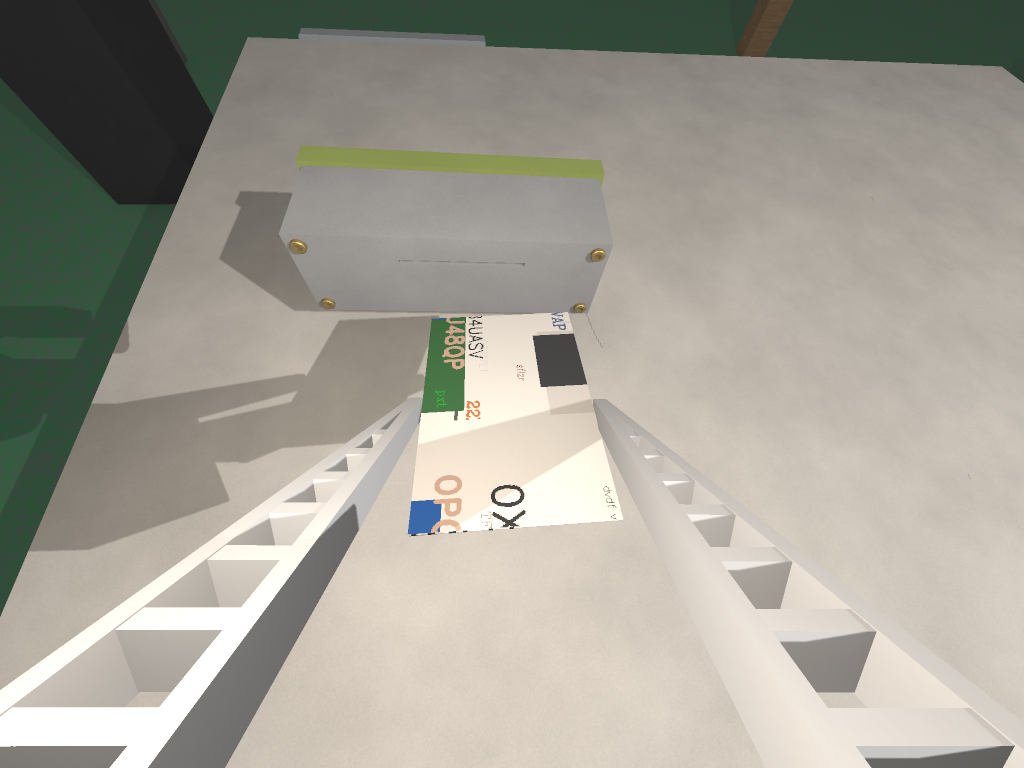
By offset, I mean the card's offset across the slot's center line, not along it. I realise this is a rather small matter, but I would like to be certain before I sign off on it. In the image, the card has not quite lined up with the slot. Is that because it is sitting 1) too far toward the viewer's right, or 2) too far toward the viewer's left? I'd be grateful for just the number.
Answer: 1
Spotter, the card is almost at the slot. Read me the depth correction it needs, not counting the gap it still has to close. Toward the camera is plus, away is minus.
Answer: -5 mm
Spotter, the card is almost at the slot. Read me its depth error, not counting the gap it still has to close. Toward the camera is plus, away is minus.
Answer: +5 mm
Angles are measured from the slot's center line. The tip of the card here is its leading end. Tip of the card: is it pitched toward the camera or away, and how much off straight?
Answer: Away, 14°
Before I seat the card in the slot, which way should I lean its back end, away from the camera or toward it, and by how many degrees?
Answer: Away from the camera, by 14 degrees.
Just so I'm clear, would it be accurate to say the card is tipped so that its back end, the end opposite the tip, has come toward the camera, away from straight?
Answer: Yes
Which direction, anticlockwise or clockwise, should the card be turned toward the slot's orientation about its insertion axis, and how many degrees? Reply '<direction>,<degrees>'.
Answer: clockwise,4
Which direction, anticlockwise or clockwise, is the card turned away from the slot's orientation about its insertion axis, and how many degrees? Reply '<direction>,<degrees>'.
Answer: anticlockwise,4
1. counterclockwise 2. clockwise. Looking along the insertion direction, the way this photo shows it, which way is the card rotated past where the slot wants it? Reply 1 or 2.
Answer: 1
